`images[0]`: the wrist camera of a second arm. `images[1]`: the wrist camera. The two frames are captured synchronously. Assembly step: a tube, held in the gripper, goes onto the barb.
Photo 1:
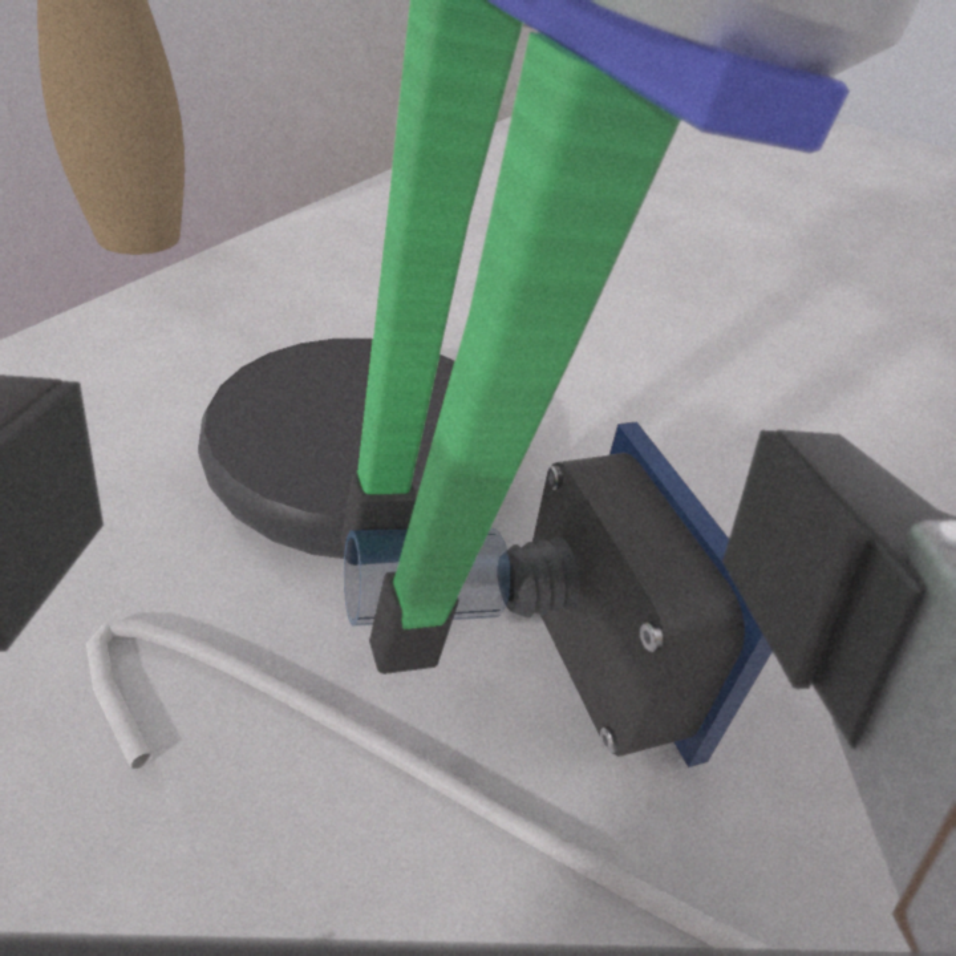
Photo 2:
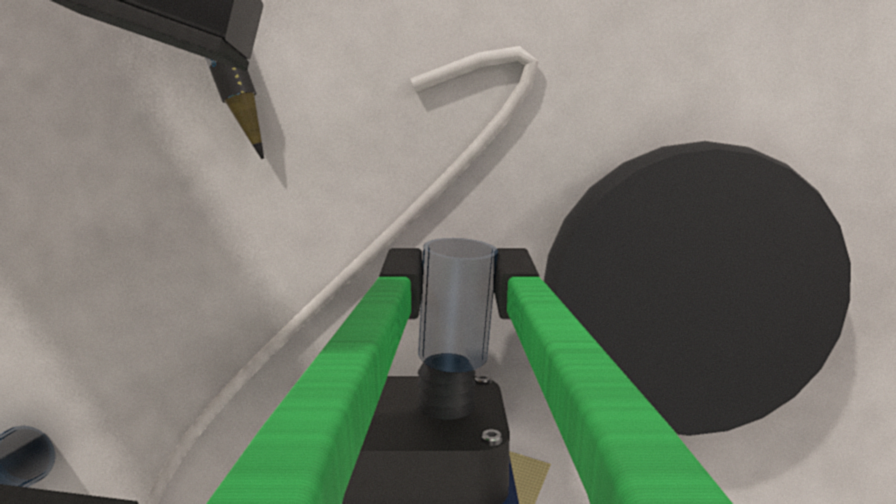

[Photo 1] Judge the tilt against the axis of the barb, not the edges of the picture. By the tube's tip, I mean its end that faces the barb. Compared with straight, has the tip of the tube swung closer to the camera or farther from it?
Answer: farther
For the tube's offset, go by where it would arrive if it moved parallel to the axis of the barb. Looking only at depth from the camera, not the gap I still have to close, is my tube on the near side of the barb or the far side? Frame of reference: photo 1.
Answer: It's on the near side.
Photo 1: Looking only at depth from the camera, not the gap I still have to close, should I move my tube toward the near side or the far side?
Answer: Toward the far side.
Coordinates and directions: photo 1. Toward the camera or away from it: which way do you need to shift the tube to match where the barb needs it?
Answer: Away
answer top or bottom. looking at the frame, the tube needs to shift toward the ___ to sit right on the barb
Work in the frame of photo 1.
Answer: bottom
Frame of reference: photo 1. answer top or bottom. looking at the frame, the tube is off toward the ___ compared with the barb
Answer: top
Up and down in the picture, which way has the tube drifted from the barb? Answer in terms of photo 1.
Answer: Up
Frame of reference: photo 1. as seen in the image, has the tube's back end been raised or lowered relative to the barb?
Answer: it's been raised.
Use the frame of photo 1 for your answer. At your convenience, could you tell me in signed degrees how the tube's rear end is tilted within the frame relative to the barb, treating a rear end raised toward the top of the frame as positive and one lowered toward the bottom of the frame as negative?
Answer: +7°
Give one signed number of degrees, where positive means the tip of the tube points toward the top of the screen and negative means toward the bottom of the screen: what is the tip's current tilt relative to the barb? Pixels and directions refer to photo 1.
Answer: -7
